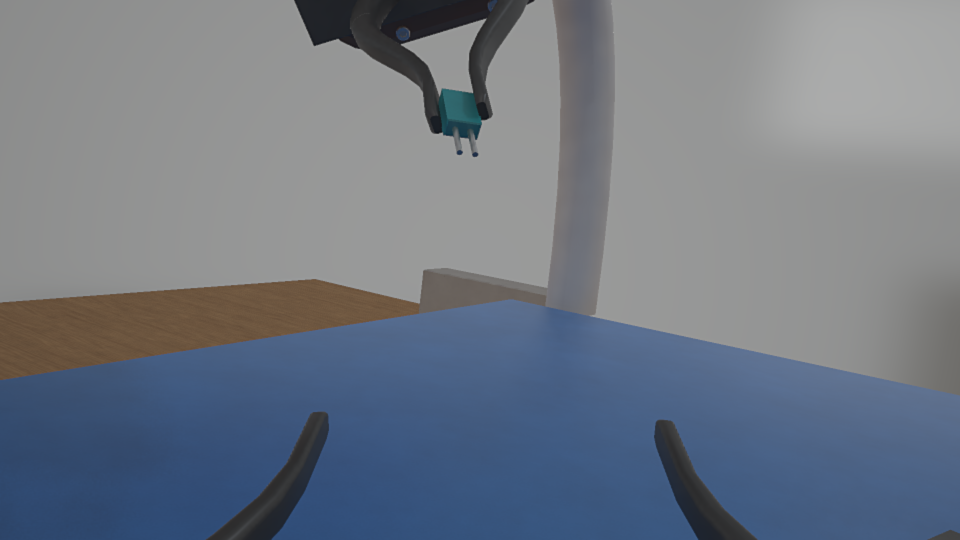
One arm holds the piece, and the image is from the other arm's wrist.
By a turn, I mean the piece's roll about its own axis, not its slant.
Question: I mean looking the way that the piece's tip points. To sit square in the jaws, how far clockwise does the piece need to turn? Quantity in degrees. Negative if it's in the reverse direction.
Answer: 29

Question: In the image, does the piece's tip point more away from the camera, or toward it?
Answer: toward
